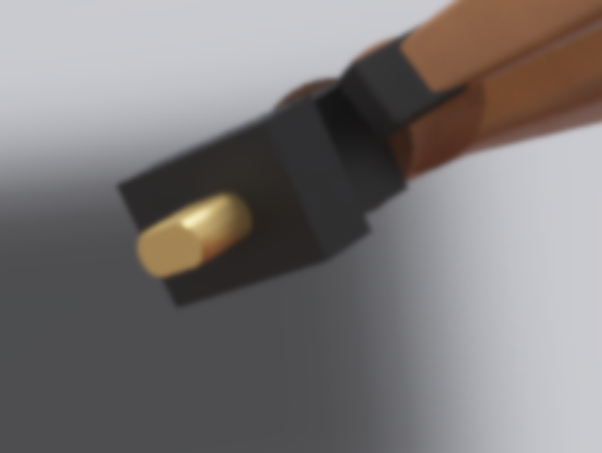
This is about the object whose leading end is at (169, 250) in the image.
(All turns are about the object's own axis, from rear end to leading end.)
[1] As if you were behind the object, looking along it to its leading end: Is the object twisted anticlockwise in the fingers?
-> yes

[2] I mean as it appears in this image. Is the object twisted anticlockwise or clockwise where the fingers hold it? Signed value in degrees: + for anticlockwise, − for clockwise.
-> -18

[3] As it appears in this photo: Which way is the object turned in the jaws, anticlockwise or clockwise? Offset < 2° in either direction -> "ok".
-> clockwise

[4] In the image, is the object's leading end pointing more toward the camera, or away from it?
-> toward
